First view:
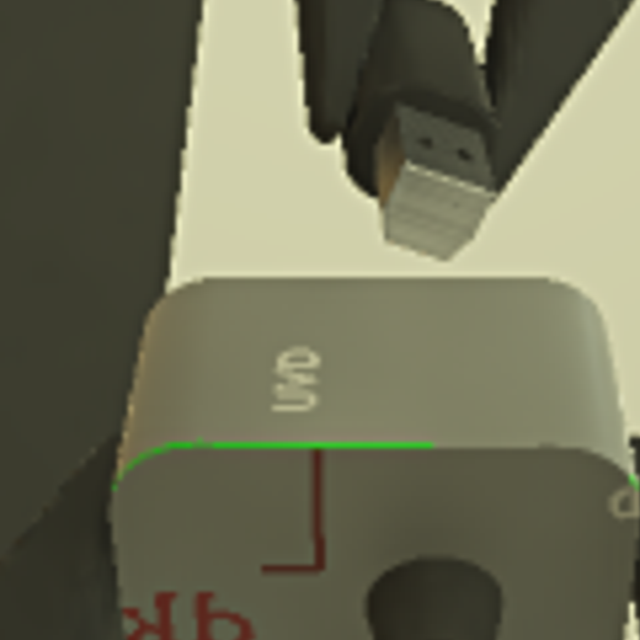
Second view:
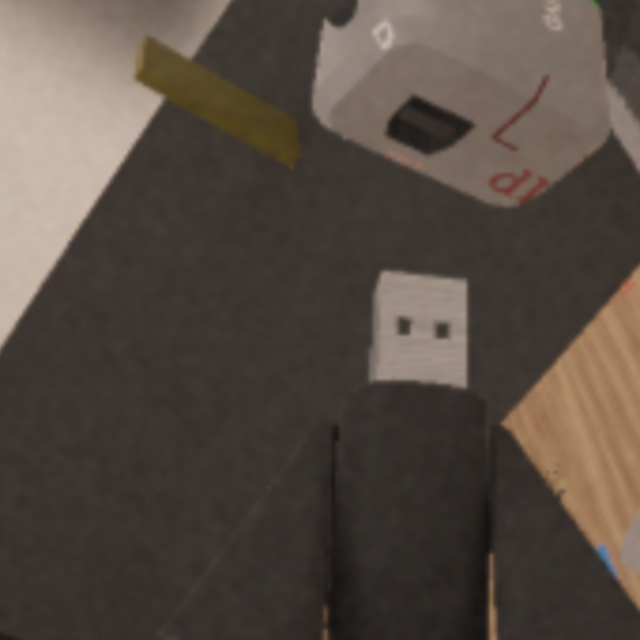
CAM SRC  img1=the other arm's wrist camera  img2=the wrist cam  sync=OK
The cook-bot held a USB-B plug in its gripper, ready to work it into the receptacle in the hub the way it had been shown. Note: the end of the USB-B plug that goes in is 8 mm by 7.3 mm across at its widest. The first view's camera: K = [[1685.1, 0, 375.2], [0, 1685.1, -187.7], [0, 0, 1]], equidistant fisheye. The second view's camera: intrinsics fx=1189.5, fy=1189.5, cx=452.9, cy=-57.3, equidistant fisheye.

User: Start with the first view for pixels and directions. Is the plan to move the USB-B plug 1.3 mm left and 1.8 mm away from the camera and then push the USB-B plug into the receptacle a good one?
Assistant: Not yet. Swing the USB-B plug's back end 3° right and 3° towards the camera, pivoting on its leading end. Twist it 23° clockwise, as seen from its back end. Then make that move, and push it straight in.
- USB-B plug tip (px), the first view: (433, 217)
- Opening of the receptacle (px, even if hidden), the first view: (426, 410)
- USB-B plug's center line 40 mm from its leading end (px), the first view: (399, 31)
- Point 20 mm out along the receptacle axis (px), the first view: (419, 255)
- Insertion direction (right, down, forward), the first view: [0.00, 0.31, -0.95]
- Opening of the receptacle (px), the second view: (425, 128)
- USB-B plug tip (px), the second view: (417, 292)
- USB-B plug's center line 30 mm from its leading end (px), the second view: (407, 596)
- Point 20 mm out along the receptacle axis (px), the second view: (417, 279)
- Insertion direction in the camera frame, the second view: [0.02, -0.64, 0.77]
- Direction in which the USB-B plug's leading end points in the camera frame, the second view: [0.01, -0.70, 0.71]
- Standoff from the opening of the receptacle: 22.9 mm
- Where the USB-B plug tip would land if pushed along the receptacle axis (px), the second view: (426, 115)
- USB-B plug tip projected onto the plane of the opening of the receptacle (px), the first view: (443, 389)
